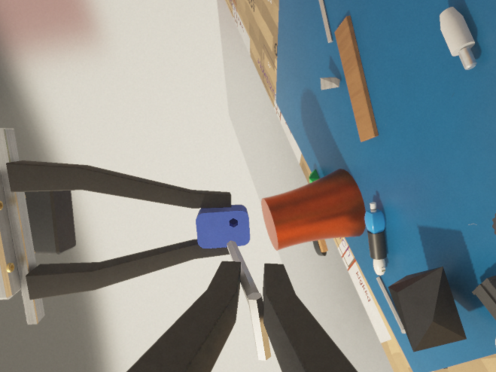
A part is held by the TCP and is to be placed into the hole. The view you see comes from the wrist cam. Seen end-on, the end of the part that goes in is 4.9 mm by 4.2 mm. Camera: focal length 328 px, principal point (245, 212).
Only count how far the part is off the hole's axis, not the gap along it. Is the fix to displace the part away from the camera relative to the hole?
No
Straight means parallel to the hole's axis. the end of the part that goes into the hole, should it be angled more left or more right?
right
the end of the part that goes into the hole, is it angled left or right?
left
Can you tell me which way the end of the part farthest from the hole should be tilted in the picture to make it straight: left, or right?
Left
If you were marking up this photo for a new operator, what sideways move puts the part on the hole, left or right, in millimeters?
Right, 1.5 mm
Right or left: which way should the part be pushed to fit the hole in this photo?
It should be pushed to the right.
